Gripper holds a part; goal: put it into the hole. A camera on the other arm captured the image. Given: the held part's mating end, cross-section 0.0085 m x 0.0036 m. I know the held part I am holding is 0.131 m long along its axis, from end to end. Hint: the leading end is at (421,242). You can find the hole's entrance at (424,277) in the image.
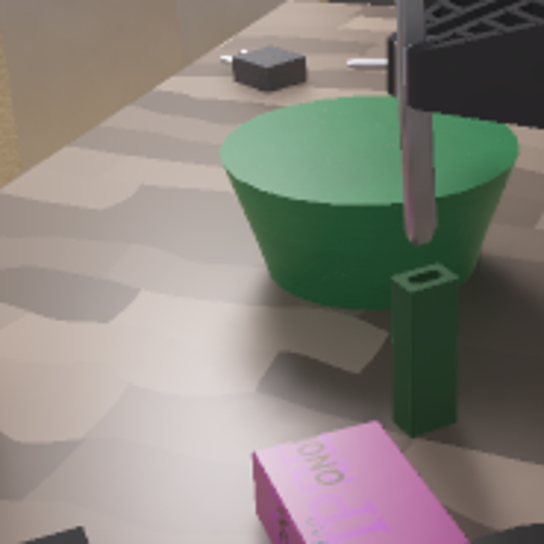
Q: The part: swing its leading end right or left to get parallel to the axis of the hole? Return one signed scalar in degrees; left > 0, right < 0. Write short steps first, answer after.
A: Leading end at (421,242)
50 mm back along its center line: (412,50)
If it were straight, that would be at (421,48)
The difference has a component of 9.0 px left
At about 4.34 px/mm, that's 9.0 / 4.34 = 2.1 mm
Its tail end leans asin(2.1 / 50) = 2° that way, so its leading end points right
Answer: 2

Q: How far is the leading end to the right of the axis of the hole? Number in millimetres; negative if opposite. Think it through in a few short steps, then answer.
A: Leading end at (421,242), hole at (424,277)
Gap along the axis ≈ 8.8 mm
Pushed straight in, it lands at (421,273)
Its miss has a component of 3.3 px left
Scale that way ≈ 4.0 px/mm
Offset = 3.3 / 4.0 = 0.8 mm
Answer: -0.8
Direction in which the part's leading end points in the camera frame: [0.09, 0.90, 0.42]
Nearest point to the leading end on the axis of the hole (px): (424,245)
